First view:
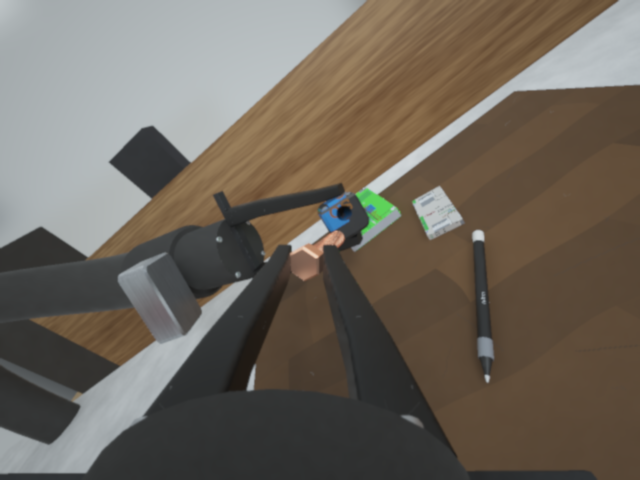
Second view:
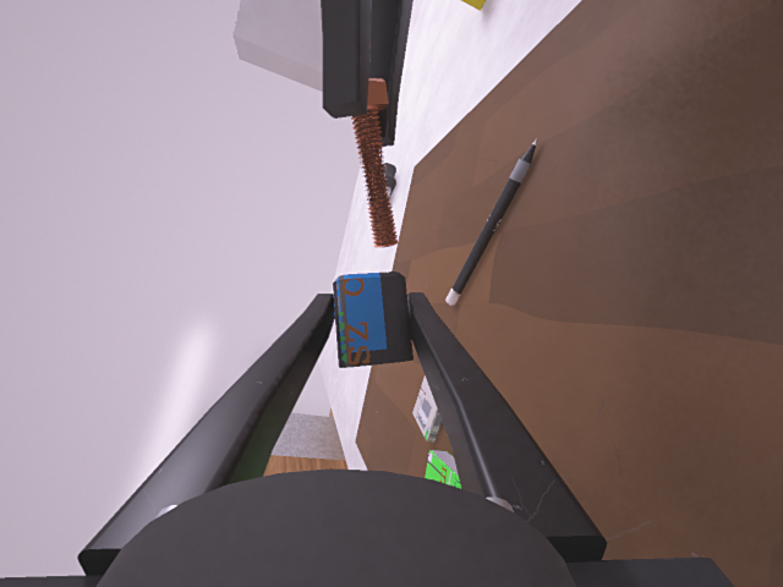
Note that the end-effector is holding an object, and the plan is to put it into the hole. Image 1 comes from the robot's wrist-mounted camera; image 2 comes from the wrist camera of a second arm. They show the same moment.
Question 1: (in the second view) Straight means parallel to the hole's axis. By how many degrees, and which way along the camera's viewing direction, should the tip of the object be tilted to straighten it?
26.7° toward the camera
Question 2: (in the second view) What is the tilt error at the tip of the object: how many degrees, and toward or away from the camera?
26.7° away from the camera
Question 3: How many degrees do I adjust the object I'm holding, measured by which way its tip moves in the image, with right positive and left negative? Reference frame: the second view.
-5.2°
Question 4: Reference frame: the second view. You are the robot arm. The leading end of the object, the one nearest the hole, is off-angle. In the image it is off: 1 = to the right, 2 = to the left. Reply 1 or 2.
1
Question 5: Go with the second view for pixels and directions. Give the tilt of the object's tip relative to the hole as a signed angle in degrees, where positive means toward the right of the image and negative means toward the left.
+5.2°
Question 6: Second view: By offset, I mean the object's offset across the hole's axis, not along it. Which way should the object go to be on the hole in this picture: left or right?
left
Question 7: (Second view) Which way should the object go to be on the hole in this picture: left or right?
left
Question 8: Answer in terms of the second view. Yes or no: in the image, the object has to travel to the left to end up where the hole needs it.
Yes
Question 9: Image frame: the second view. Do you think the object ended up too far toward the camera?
Yes
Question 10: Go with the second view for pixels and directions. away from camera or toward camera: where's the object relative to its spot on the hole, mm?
toward camera, 11.9 mm
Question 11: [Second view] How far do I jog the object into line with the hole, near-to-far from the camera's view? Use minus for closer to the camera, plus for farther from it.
+11.9 mm
